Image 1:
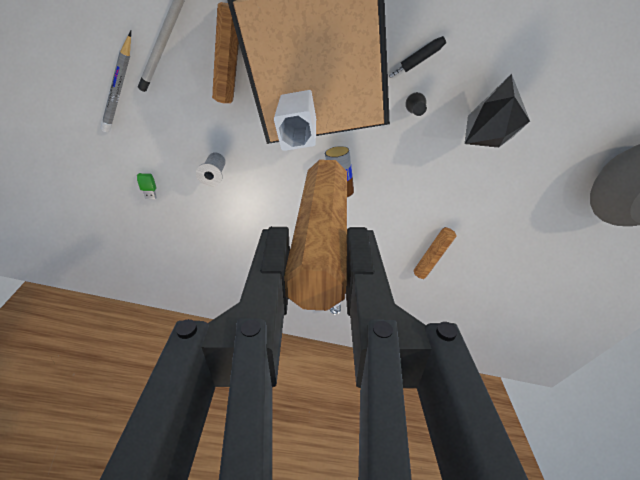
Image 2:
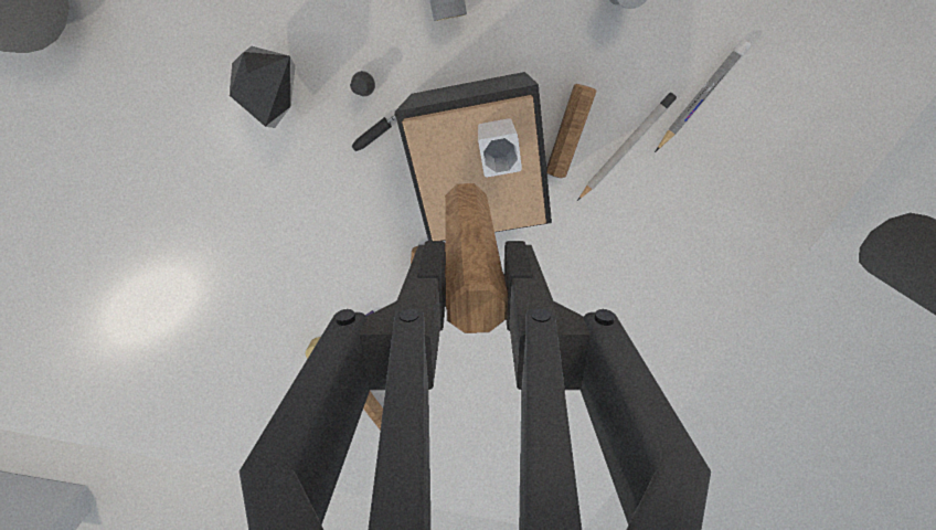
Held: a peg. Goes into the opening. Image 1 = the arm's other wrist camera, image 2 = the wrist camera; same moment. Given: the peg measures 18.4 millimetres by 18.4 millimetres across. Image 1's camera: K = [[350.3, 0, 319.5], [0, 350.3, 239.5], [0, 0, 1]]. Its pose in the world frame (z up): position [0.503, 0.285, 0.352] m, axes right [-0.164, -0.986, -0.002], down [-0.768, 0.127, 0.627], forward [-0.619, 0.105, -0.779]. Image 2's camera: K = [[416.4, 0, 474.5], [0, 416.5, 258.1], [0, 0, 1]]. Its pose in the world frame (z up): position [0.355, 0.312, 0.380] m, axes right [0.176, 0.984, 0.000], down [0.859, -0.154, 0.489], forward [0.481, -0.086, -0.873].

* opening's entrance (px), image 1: (295, 131)
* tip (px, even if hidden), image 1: (327, 177)
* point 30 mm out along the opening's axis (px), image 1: (292, 152)
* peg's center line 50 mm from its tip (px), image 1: (320, 237)
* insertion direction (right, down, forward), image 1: [0.00, -0.63, 0.78]
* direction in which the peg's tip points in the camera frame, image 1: [0.06, -0.58, 0.81]
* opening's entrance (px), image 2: (500, 155)
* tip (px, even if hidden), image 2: (465, 201)
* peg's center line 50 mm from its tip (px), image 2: (472, 261)
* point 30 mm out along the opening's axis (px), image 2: (503, 171)
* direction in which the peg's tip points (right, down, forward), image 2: [-0.06, -0.54, 0.84]
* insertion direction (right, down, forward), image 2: [0.00, -0.49, 0.87]
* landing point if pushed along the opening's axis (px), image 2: (467, 161)
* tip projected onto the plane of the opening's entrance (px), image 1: (325, 126)

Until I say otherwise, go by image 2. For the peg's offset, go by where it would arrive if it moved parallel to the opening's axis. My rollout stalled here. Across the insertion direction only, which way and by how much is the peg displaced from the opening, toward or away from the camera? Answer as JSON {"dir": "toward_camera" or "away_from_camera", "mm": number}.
{"dir": "away_from_camera", "mm": 1.8}

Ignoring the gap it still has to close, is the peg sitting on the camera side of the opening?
No

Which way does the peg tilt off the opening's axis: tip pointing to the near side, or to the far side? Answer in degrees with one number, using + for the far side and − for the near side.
-3

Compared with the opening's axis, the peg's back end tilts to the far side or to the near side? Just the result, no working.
far side

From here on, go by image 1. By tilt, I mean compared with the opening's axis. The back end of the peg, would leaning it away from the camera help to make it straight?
Yes

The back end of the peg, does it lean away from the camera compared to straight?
No
